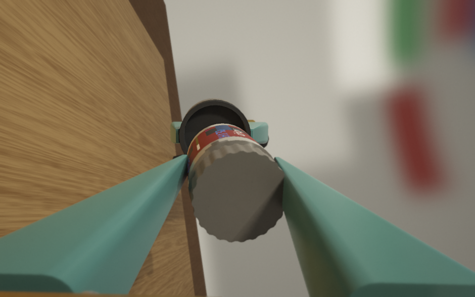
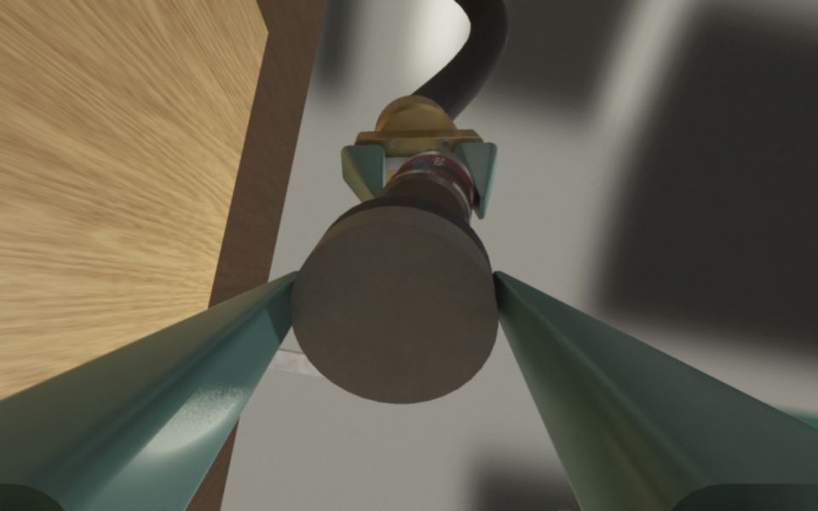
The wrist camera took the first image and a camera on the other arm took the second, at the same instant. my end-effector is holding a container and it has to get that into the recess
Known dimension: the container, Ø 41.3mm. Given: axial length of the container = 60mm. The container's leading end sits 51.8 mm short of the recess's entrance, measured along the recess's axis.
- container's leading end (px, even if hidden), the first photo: (221, 156)
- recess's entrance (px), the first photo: (215, 136)
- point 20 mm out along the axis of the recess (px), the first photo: (216, 142)
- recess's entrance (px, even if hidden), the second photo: (401, 281)
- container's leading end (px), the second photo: (419, 222)
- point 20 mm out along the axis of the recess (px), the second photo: (407, 255)
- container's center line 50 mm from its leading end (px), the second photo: (434, 190)
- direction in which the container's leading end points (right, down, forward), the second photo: [-0.17, 0.40, -0.90]
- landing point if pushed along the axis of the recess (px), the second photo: (407, 278)
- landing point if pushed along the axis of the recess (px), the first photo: (218, 138)
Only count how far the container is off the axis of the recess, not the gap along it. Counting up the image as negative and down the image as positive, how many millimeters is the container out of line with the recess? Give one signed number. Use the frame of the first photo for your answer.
+1.1 mm
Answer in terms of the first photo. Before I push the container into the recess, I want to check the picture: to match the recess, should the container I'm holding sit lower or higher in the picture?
higher
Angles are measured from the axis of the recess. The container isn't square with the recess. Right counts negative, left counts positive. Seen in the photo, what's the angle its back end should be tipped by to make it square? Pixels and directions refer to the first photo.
5°
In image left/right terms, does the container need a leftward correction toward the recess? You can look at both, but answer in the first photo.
Yes
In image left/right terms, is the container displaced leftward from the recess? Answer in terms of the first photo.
No
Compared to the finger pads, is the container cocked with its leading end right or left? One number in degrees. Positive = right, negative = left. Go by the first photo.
-12
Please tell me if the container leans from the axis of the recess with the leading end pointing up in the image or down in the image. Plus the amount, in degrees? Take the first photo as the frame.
0°
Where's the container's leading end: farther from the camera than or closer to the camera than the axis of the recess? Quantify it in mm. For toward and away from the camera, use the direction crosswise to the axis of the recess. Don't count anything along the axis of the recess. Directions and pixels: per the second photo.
closer, 1.4 mm
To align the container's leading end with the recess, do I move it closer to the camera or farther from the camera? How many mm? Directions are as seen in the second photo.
farther, 1.4 mm
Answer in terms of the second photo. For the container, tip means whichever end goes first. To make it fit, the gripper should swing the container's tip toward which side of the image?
Right
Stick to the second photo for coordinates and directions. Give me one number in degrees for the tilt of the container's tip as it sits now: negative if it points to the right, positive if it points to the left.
+4°
